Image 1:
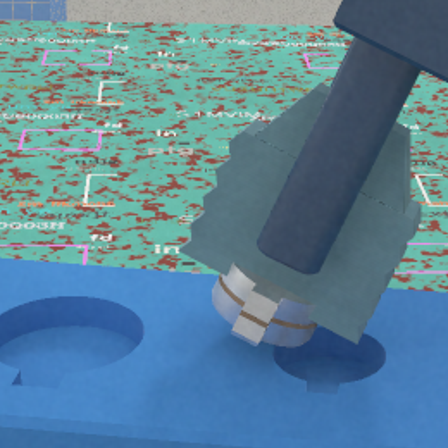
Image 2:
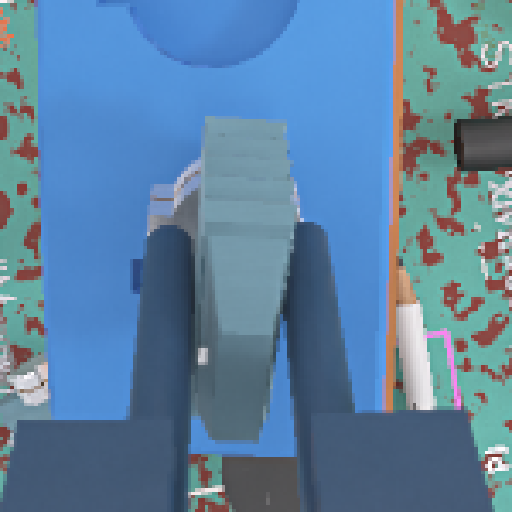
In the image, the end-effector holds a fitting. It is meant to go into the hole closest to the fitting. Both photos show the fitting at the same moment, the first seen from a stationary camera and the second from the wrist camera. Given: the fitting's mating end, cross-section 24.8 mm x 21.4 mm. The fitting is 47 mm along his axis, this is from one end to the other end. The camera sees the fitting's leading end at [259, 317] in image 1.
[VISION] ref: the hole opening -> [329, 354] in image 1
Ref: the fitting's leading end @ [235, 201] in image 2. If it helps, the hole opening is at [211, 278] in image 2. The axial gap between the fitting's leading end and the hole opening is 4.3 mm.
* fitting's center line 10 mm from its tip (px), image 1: [281, 274]
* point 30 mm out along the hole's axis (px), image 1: [334, 213]
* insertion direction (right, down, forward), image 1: [-0.05, 0.89, 0.45]
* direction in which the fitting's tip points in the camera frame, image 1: [-0.44, 0.84, 0.32]
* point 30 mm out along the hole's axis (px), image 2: [182, 325]
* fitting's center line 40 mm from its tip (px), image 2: [239, 357]
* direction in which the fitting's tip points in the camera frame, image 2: [-0.05, -0.56, 0.83]
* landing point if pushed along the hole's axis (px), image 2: [238, 198]
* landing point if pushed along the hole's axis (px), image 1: [259, 336]
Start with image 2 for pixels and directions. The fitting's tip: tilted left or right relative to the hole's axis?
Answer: left
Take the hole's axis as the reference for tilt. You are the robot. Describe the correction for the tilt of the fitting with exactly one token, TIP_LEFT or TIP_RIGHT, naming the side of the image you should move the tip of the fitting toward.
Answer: TIP_RIGHT
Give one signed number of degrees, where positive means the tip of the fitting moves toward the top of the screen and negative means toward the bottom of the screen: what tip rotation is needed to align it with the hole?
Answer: -23
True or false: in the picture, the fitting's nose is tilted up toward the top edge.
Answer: True
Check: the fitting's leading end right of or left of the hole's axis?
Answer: right
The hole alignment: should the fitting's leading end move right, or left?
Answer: left
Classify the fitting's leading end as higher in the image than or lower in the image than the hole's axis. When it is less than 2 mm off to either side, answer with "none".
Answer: higher
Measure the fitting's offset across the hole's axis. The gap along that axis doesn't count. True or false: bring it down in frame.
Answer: True
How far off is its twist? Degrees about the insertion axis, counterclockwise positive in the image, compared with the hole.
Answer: -6
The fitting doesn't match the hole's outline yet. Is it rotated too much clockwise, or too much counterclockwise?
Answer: It's rotated too much clockwise.
